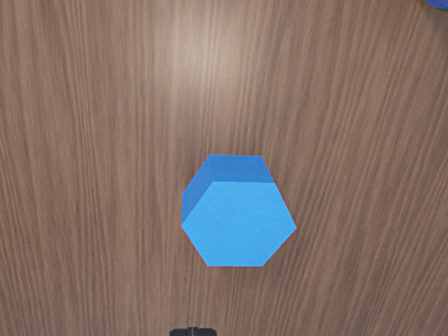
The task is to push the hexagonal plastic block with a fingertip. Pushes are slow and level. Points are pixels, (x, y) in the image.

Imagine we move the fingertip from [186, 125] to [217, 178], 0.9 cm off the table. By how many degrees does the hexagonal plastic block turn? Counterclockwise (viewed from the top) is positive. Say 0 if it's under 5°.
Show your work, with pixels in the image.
In the image, it goes mostly down.
The center of mass is at [235, 209]. Projected to the push's height, it's at [233, 200].
The push's line passes through the center of mass.
Pushing down, through the center of mass, slides it with almost no turn.
Answer: 0
